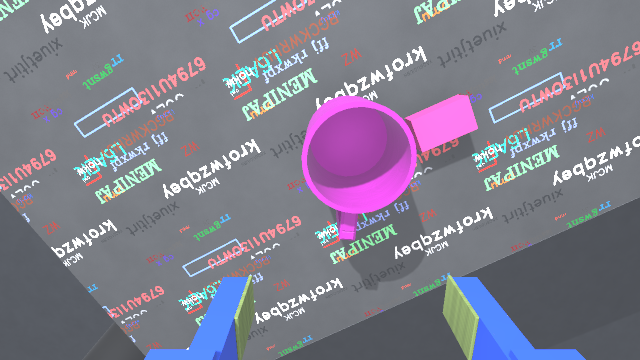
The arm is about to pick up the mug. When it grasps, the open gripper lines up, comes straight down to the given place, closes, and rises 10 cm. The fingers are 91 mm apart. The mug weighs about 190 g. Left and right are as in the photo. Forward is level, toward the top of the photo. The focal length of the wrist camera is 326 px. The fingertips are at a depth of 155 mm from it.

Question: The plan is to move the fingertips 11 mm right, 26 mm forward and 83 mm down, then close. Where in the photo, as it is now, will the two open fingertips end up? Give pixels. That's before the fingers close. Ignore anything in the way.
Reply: [290, 187] and [420, 188]

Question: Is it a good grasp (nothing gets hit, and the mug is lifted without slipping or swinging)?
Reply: Yes.

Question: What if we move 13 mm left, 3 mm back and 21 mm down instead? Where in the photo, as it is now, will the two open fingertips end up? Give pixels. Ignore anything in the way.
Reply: [238, 273] and [406, 273]

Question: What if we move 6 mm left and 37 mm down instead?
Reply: [256, 254] and [411, 254]
